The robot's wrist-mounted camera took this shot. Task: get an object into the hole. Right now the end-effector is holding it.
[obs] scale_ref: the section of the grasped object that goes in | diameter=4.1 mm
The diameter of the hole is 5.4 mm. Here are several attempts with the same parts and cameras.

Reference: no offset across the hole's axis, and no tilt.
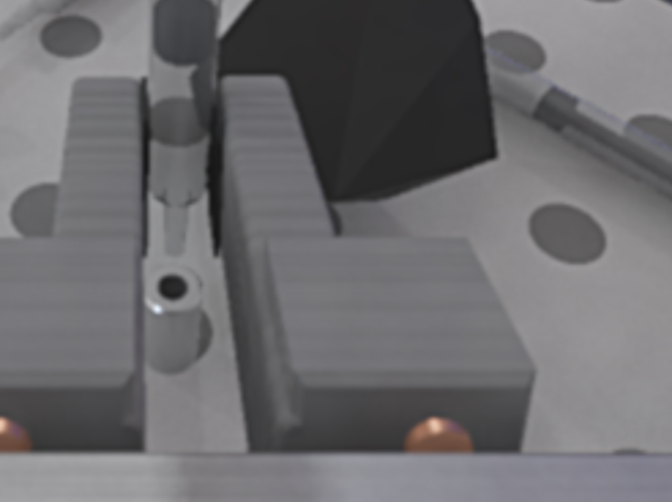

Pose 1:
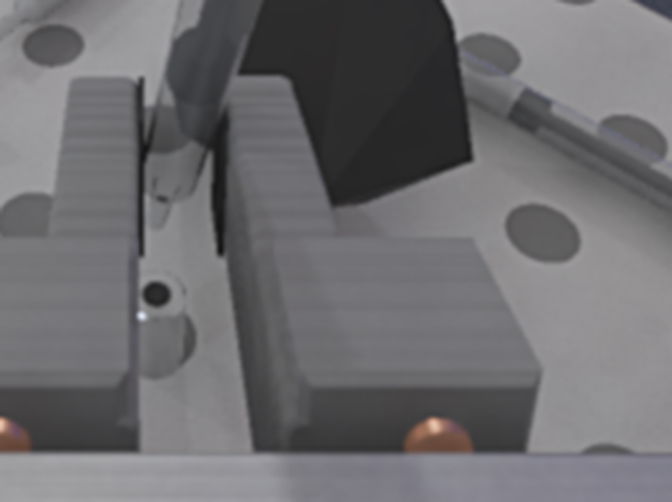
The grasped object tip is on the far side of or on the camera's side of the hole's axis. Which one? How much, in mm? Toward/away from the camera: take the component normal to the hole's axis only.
far side, 4 mm

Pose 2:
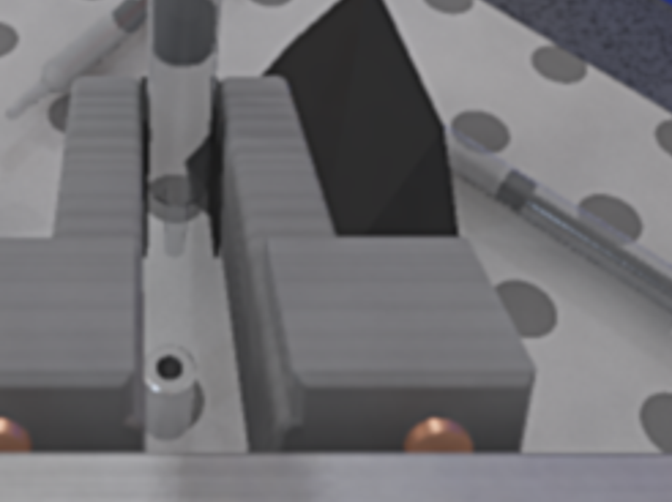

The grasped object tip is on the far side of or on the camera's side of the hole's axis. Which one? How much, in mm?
camera's side, 2 mm

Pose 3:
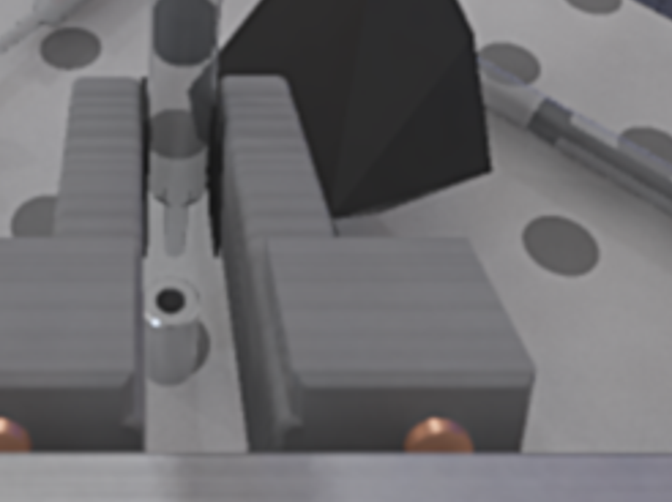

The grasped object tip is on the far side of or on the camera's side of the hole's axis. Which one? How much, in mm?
0 mm

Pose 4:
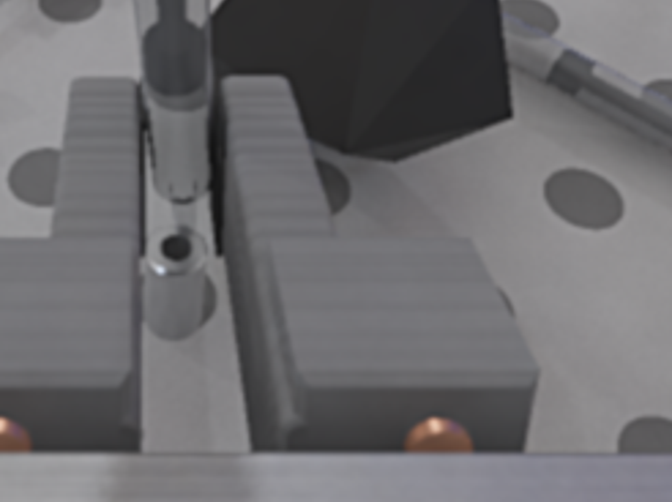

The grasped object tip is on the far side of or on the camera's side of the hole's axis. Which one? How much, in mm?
far side, 4 mm

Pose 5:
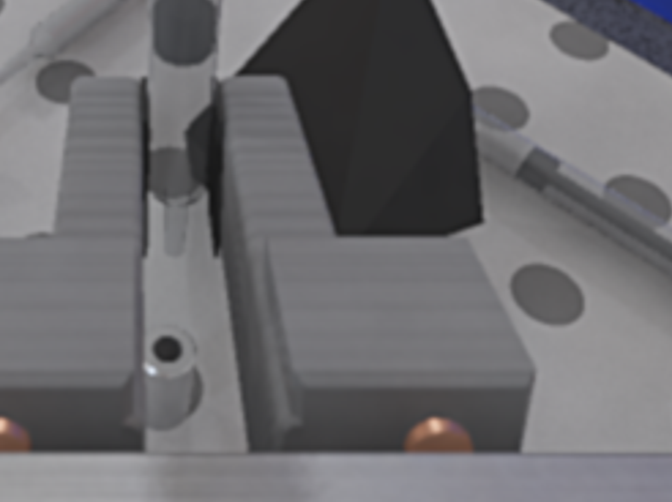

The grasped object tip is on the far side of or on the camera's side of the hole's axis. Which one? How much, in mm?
far side, 5 mm

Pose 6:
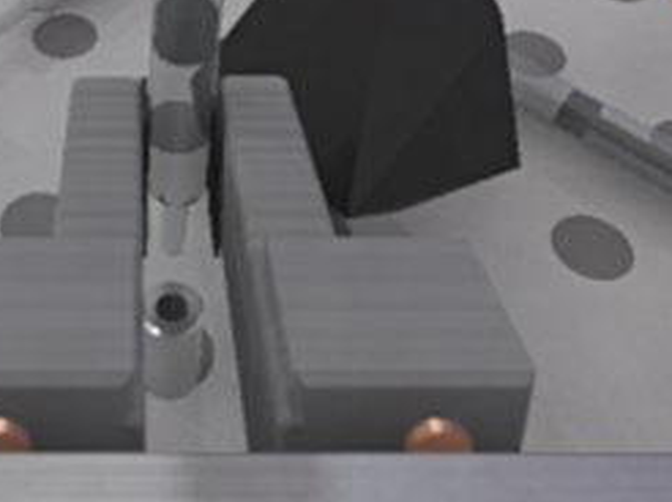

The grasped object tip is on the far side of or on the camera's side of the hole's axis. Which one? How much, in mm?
far side, 10 mm

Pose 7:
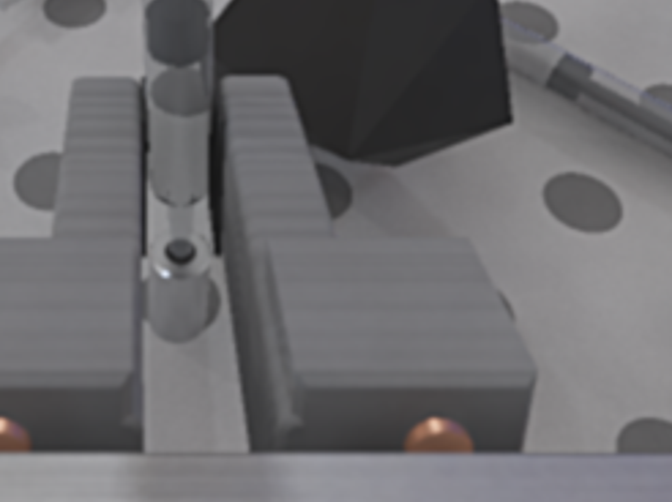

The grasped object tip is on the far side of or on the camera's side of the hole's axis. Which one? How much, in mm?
camera's side, 1 mm
